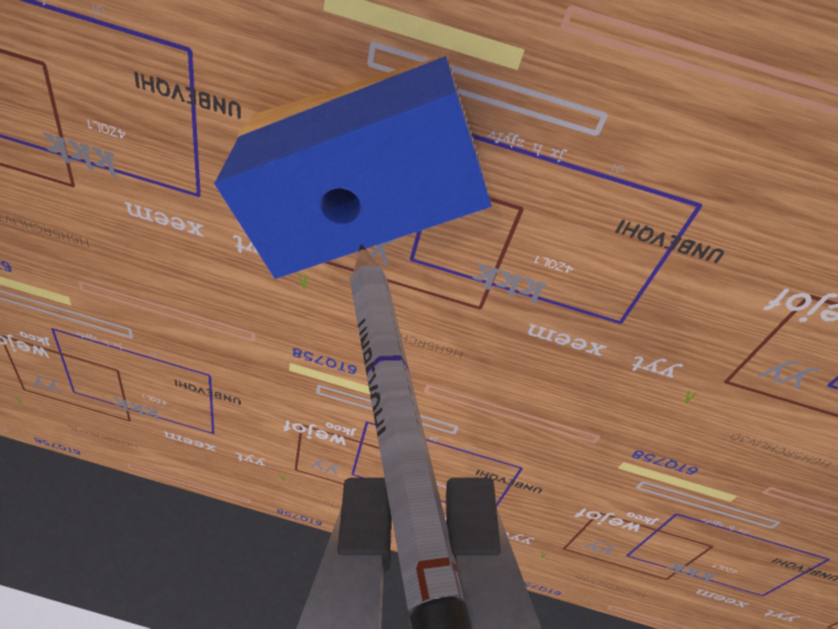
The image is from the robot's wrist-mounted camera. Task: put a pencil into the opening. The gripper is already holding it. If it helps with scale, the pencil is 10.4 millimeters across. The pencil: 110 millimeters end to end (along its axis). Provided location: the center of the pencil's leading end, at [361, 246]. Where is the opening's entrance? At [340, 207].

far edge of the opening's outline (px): [339, 224]
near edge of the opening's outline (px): [342, 189]
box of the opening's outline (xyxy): [320, 189, 360, 225]
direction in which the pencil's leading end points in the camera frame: [-0.20, -0.71, 0.68]
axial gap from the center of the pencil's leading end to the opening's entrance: 0.0252 m
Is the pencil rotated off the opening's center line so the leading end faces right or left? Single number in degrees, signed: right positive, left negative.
-10
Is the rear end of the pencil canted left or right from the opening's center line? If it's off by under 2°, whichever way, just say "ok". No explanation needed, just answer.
right
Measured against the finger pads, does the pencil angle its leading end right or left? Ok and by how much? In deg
11° left
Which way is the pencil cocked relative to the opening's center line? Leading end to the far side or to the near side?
near side
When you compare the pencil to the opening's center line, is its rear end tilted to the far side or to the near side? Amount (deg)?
6° to the far side
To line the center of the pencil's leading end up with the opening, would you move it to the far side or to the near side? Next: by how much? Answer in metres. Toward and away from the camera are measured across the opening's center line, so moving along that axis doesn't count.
0.0024 m to the far side
